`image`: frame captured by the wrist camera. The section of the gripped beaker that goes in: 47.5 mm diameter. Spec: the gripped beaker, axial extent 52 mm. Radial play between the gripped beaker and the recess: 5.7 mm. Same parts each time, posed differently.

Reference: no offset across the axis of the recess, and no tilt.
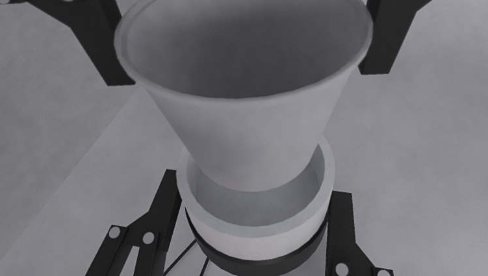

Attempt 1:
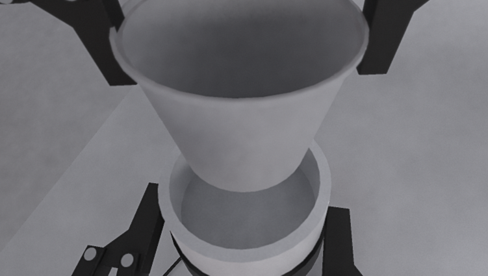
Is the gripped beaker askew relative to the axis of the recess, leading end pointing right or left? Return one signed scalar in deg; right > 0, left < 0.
-3

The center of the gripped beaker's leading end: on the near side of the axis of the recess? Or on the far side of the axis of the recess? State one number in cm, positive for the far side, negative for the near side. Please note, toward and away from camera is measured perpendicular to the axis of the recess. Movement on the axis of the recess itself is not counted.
1.01

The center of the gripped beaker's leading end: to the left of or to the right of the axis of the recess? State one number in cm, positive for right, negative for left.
0.19

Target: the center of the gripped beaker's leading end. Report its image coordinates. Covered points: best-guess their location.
(245, 139)

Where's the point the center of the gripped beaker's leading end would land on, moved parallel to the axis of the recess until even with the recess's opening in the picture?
(246, 153)

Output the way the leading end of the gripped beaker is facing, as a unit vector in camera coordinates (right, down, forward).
[-0.02, 0.69, 0.73]

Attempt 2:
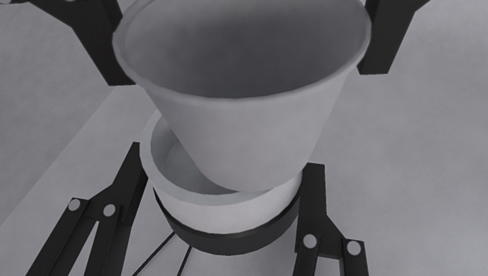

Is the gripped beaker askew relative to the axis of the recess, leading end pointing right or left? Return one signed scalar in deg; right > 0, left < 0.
0

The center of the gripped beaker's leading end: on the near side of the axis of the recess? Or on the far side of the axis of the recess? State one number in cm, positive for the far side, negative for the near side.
-0.69

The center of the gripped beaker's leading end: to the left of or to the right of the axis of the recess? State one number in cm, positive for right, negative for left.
1.07

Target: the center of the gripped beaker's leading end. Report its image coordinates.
(251, 138)

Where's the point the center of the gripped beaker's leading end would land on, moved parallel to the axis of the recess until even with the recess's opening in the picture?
(252, 140)

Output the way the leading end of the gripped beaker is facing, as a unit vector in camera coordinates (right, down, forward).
[0.03, 0.68, 0.73]

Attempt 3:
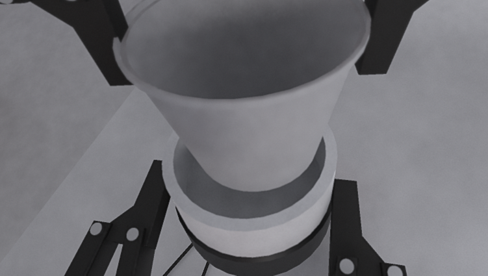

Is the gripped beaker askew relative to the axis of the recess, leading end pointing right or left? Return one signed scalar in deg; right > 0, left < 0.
0

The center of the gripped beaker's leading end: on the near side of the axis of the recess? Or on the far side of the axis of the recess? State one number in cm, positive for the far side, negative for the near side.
0.34

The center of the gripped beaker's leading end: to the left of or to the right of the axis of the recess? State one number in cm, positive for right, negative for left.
0.34

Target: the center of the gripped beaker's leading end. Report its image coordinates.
(256, 138)

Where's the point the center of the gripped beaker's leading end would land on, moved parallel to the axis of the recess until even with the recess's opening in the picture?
(256, 139)

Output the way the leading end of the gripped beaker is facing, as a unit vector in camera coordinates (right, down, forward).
[0.07, 0.68, 0.73]

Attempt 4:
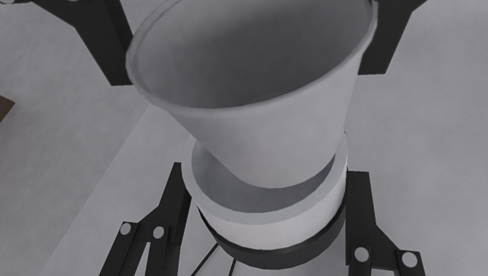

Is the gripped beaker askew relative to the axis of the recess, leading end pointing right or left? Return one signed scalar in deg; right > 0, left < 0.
3

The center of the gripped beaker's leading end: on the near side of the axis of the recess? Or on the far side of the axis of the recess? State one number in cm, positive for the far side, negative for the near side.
0.01

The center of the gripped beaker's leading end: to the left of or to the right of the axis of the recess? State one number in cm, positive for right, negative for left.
0.74

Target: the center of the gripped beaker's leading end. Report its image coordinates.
(278, 134)

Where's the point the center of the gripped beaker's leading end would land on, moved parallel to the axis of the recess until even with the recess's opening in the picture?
(279, 141)

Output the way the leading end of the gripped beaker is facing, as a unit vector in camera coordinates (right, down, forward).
[0.21, 0.64, 0.74]

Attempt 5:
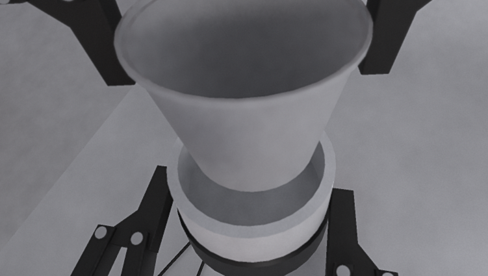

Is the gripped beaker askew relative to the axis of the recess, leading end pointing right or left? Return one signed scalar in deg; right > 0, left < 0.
0

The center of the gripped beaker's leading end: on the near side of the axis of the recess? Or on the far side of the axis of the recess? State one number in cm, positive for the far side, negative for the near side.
0.33

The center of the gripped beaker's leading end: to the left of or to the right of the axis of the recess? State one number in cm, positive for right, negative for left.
0.16

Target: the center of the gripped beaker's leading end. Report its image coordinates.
(253, 138)

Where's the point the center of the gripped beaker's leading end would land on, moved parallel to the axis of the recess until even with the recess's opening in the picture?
(254, 149)

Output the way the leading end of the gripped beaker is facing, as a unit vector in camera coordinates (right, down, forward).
[0.04, 0.68, 0.73]
